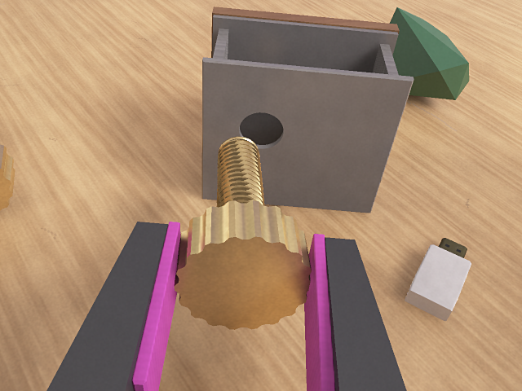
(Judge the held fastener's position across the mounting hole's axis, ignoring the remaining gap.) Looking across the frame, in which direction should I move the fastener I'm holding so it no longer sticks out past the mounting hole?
To the right.

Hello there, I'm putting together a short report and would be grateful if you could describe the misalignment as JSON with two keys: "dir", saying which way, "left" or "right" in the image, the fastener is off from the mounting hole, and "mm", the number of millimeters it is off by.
{"dir": "left", "mm": 6}

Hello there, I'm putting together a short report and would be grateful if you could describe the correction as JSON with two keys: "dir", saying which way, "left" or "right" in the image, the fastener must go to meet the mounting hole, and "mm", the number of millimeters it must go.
{"dir": "right", "mm": 6}

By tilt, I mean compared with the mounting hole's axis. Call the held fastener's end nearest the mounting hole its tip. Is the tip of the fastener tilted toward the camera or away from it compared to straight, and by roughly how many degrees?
Away from the camera, 5°

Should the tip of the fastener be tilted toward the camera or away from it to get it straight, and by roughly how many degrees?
Toward the camera, 5°

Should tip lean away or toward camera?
toward

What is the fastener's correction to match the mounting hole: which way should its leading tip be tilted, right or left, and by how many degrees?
Right, 5 degrees
